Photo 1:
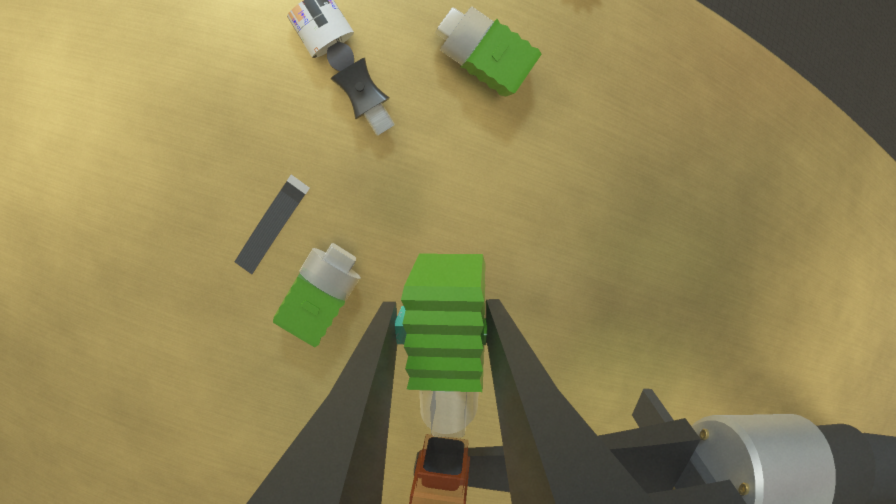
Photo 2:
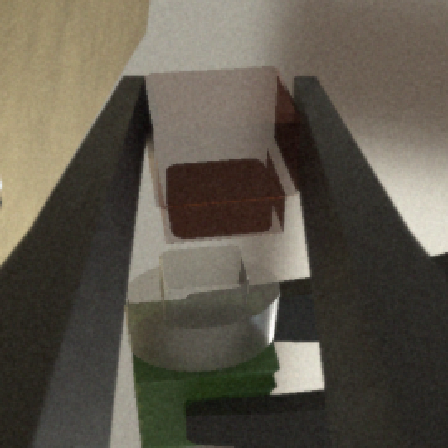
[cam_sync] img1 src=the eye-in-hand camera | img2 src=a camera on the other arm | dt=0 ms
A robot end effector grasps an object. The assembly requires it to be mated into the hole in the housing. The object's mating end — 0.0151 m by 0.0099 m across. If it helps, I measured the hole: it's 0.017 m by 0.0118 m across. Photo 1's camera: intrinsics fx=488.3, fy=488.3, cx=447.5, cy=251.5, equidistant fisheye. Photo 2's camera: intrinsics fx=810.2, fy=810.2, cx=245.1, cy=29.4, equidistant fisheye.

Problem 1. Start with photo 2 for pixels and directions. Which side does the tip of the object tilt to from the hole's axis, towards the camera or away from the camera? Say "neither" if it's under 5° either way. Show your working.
Tip at (203, 266)
30 mm back along its center line: (200, 361)
If it were straight, that would be at (203, 375)
The difference has a component of 12.9 px away from the camera
At about 3.61 px/mm, that's 12.9 / 3.61 = 3.6 mm
Its rear end leans asin(3.6 / 30) = 7° that way, so its tip points towards the camera
=> Towards
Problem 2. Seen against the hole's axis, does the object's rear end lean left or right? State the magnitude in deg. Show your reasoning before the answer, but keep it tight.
Tip at (203, 266)
30 mm back along its center line: (200, 361)
If it were straight, that would be at (203, 375)
The difference has a component of 3.2 px left
At about 4.94 px/mm, that's 3.2 / 4.94 = 0.6 mm
Its rear end leans asin(0.6 / 30) = 1° that way, so its tip points right
=> 1° left
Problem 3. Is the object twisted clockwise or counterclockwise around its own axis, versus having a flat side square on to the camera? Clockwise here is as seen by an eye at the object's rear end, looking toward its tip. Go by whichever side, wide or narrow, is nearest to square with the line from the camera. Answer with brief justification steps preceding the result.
Across its tip, its midline runs from (163, 269) to (243, 262)
Square to the camera, that would run from (163, 264) to (243, 267)
So it's rolled about 9° clockwise
=> Clockwise
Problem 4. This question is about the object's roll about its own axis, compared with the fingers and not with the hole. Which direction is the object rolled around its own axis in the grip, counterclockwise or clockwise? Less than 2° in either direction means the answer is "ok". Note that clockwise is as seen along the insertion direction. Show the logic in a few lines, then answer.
Across its tip, its midline runs from (163, 269) to (243, 262)
Square in the fingers, that would run from (163, 266) to (243, 266)
So it's rolled about 6° clockwise
=> Clockwise
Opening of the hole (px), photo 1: (444, 455)
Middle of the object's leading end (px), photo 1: (449, 422)
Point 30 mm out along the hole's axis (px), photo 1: (455, 376)
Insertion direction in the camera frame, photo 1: [-0.10, 0.94, 0.31]
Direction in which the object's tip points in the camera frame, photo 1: [0.02, 0.95, 0.30]
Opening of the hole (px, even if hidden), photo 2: (218, 214)
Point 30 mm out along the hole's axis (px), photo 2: (216, 335)
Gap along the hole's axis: 11.4 mm
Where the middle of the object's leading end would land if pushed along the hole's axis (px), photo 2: (203, 216)
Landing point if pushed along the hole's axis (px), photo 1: (445, 450)
